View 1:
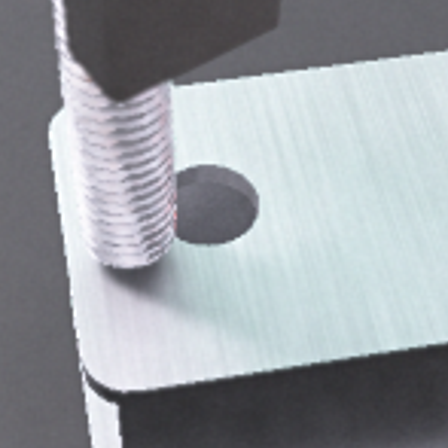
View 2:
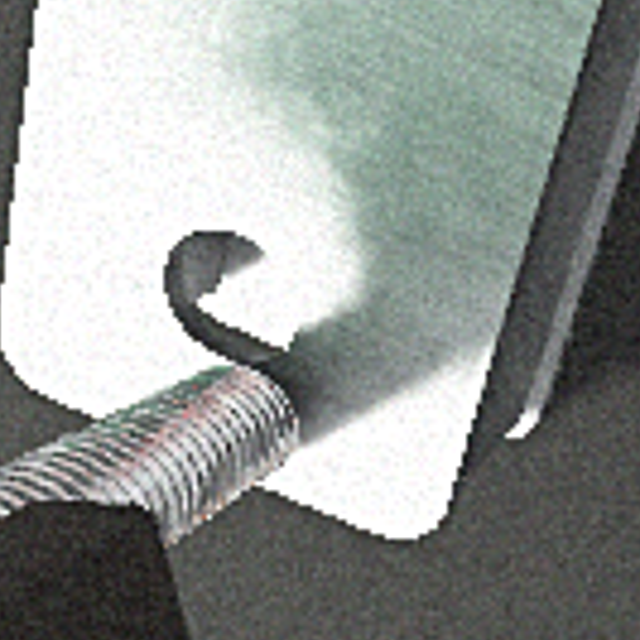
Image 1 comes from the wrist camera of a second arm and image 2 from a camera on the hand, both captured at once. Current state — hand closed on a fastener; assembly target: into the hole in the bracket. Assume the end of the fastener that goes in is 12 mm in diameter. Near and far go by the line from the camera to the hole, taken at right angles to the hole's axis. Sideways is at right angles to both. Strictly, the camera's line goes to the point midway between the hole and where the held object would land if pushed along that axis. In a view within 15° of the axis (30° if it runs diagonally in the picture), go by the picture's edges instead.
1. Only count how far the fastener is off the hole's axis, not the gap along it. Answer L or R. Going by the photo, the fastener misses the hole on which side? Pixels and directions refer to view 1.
L
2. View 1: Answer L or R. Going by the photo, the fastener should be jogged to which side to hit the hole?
R
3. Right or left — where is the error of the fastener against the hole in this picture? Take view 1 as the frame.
Left
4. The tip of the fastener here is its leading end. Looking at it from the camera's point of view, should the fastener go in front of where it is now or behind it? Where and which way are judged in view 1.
behind
